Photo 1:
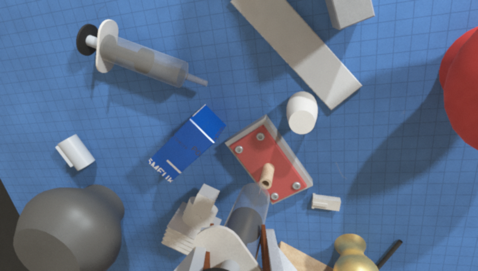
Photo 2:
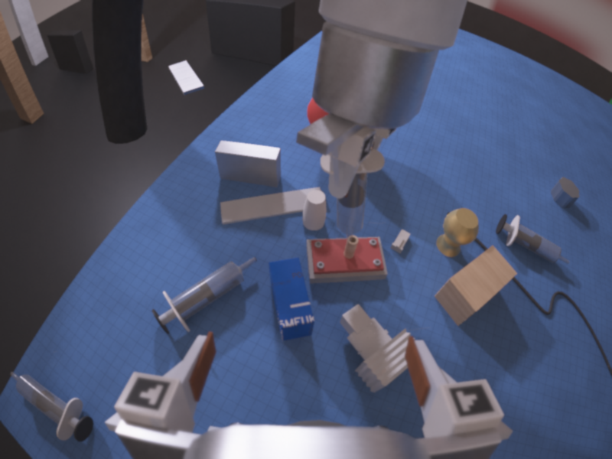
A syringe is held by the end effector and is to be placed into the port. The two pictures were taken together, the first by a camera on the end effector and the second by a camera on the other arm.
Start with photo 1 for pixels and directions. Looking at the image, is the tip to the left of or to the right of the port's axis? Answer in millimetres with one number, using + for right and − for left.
-4.1

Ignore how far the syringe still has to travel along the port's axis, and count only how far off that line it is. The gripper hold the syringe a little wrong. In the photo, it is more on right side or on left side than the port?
Left side

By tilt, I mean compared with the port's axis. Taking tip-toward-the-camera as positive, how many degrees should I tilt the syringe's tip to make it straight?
7 degrees

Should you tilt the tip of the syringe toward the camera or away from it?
toward

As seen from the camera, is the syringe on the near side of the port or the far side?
near

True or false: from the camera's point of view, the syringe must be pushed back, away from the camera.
True
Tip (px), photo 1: (258, 184)
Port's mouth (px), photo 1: (265, 183)
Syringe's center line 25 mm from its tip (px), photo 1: (252, 202)
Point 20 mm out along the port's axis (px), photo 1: (261, 201)
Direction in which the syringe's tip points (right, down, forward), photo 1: [0.21, -0.26, 0.94]
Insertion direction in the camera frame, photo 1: [0.21, -0.39, 0.90]
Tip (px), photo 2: (349, 239)
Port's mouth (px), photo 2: (352, 239)
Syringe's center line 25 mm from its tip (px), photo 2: (350, 217)
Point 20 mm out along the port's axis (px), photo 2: (357, 224)
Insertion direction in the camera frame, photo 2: [-0.06, 0.56, 0.83]
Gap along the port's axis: 4.0 mm
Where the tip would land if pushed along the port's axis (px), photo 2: (348, 242)
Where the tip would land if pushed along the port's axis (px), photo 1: (259, 181)
